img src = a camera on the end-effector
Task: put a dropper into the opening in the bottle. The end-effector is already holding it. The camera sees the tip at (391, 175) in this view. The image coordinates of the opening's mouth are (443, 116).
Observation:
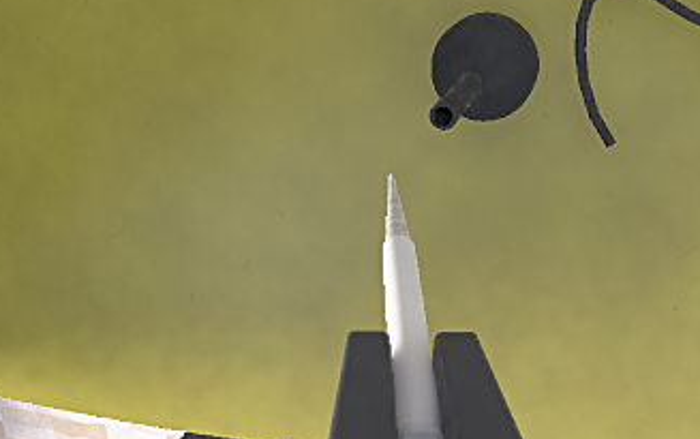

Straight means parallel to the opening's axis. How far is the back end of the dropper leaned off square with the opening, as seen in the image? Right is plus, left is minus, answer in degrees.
17°
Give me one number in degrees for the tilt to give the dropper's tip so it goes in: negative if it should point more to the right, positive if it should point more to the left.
-17°
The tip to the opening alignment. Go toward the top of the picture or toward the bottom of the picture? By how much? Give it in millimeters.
0.7 mm down
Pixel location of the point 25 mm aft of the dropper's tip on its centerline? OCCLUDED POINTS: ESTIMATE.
(394, 205)
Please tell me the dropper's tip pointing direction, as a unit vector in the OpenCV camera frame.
[-0.04, -0.21, 0.98]
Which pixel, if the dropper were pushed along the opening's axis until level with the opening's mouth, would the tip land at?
(443, 114)
